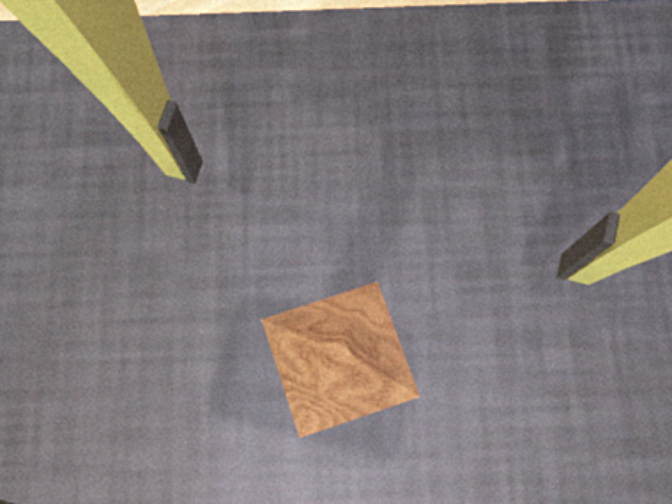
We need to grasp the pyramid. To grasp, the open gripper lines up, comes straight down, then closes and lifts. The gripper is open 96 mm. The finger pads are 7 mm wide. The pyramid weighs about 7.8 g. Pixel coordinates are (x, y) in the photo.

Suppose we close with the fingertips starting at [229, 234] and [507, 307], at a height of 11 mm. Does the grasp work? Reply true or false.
false
